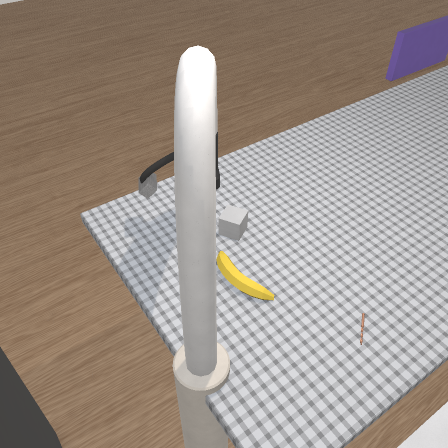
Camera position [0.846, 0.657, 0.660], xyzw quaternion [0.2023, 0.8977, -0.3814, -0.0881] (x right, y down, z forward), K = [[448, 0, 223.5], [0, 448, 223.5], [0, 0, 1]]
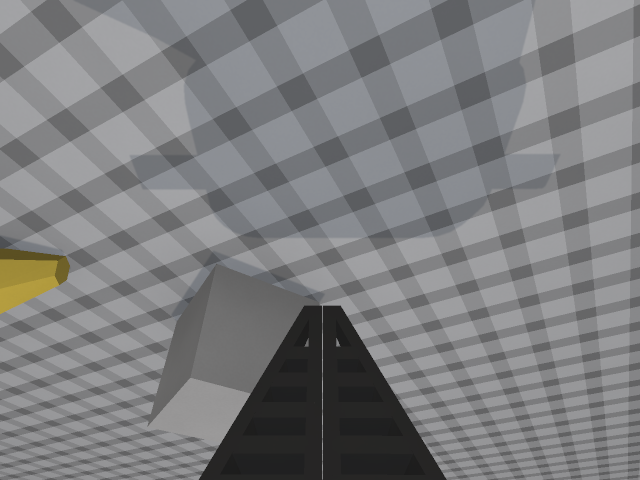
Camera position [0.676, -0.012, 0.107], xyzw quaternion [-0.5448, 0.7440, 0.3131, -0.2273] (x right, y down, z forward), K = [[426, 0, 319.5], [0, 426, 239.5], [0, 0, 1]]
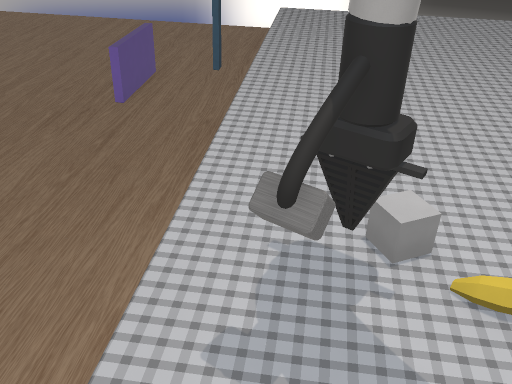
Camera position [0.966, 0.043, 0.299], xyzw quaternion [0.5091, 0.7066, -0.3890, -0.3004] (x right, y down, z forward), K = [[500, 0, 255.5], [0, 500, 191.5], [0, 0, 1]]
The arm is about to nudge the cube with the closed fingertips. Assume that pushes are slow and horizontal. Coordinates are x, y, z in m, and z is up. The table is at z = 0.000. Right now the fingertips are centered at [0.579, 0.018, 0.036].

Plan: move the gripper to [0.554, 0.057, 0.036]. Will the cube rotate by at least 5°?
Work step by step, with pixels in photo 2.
The push goes from [322, 312] to [236, 371].
In photo 2, it goes mostly left.
The center of mass is at [238, 360]. Projected to the push's height, it's at [234, 393].
The push's line passes above the center of mass.
Pushing left, above the center of mass, turns it counterclockwise.
Answer: Yes.

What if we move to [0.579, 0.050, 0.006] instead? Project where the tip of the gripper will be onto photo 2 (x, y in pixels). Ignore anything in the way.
[236, 255]
